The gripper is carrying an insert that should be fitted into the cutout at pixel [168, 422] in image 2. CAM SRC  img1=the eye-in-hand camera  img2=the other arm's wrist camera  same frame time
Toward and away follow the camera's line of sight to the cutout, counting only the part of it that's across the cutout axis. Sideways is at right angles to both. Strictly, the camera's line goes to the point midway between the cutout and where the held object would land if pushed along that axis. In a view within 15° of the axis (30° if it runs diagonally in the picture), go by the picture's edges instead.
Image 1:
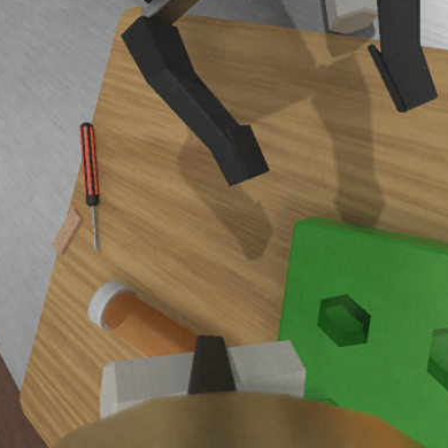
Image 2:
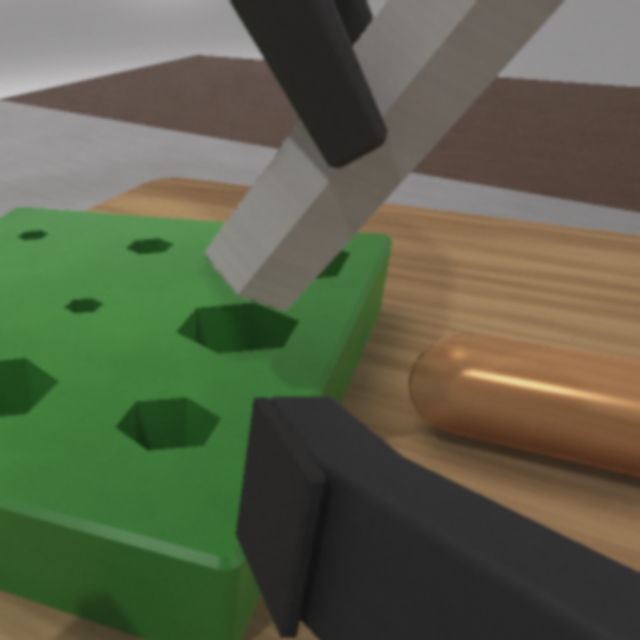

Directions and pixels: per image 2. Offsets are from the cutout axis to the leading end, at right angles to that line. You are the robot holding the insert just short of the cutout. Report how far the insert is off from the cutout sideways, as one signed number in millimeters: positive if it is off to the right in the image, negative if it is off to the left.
+18 mm

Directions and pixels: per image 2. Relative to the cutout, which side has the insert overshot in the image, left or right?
Right

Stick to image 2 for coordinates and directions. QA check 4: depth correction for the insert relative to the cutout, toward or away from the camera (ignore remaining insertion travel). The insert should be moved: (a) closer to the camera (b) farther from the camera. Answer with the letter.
a

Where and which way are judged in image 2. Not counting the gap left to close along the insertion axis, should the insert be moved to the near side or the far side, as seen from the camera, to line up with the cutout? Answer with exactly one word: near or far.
near

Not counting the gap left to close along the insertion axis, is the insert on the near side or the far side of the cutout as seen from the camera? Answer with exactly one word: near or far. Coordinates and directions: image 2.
far

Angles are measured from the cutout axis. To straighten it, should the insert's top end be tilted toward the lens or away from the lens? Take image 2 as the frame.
Away from the lens, 12.2 degrees.

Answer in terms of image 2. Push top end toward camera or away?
away

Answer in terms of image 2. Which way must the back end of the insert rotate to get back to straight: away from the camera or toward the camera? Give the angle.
Away from the camera, 12.2°

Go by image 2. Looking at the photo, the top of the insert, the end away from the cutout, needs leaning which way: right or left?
left

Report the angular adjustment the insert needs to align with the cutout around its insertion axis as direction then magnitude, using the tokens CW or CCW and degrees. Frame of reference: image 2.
CW 3.6
